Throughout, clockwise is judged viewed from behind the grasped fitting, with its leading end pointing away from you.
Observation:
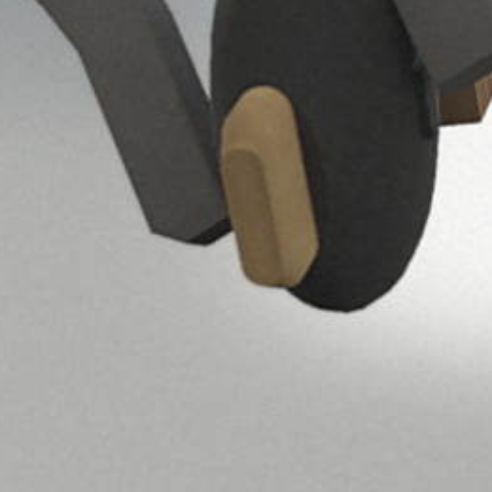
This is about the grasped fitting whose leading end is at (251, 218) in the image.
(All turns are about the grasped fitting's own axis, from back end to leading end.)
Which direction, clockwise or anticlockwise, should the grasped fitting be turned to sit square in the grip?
Clockwise
